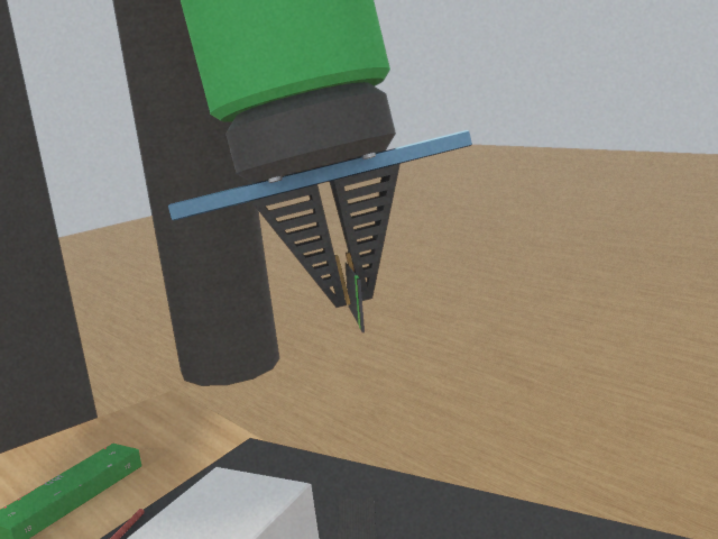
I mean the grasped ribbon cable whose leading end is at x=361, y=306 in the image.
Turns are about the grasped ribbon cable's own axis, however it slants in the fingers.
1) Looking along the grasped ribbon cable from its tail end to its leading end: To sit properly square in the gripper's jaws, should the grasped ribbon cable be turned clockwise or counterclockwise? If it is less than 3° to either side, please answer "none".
Clockwise
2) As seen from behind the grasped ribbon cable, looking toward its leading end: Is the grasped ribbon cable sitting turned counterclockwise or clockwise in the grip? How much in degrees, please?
Counterclockwise, 9°
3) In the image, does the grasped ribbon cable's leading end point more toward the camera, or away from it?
Toward
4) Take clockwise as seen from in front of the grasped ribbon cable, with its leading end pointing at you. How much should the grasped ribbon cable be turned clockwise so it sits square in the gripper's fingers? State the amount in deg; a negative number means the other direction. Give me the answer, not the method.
-9
